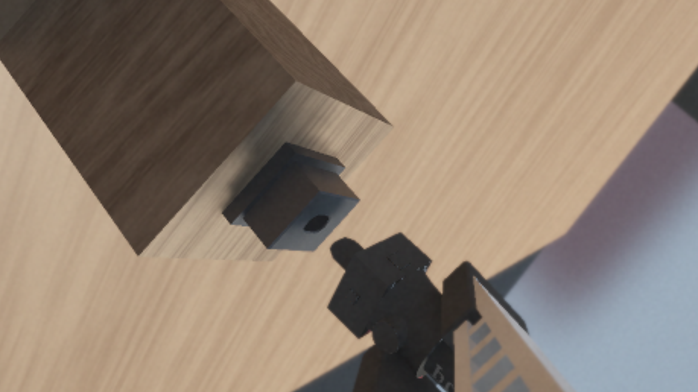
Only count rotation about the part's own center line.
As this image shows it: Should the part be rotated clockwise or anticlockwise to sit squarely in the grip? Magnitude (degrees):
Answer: clockwise, 28°
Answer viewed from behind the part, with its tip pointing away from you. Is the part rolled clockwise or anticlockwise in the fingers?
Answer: anticlockwise
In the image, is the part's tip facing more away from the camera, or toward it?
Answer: away
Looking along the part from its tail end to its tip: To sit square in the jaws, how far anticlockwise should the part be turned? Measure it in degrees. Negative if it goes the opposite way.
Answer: -28
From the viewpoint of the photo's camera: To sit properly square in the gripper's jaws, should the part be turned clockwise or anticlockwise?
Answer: clockwise
